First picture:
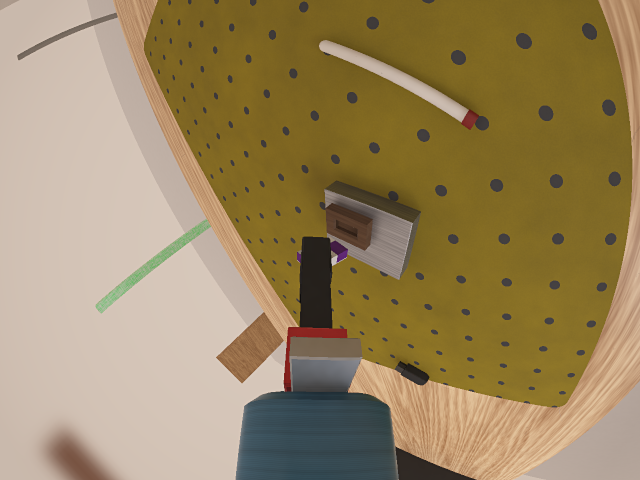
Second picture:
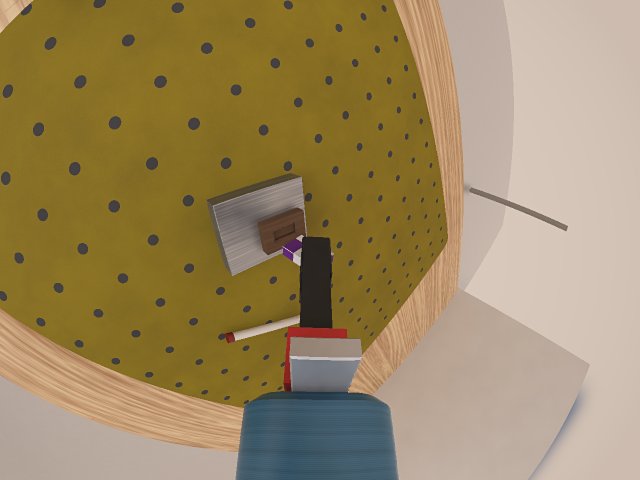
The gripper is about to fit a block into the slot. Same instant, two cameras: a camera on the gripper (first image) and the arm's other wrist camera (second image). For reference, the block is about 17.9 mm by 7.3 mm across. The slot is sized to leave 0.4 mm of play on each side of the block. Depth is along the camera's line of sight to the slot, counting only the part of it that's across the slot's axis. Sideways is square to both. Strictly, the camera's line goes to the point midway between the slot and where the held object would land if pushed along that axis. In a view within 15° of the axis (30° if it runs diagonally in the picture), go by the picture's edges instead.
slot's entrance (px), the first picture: x=345, y=229
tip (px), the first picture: x=338, y=246
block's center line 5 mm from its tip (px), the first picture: x=332, y=249
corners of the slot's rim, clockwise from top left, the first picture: x=334, y=220, x=356, y=229, x=356, y=238, x=335, y=228
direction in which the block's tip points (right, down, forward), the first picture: [0.75, -0.37, 0.54]
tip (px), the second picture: x=292, y=244
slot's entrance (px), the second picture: x=285, y=232
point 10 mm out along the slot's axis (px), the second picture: x=293, y=237
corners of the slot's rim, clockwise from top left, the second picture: x=274, y=232, x=295, y=223, x=296, y=232, x=275, y=241
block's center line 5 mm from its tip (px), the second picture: x=297, y=247
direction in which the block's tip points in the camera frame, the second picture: [-0.75, -0.44, 0.49]
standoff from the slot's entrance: 18 mm
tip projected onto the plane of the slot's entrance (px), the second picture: x=278, y=235
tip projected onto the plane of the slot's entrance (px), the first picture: x=352, y=232
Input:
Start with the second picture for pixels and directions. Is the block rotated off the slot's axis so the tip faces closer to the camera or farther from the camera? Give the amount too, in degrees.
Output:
14° closer
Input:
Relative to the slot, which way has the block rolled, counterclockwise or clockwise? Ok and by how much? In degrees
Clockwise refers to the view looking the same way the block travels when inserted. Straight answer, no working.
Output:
1° clockwise
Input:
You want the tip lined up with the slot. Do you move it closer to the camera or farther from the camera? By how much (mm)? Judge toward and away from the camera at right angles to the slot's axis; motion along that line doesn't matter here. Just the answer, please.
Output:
4 mm farther
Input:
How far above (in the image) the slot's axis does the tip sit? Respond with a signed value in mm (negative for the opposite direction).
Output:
-4
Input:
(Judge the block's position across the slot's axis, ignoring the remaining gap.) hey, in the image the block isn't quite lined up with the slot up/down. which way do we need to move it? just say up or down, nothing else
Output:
up
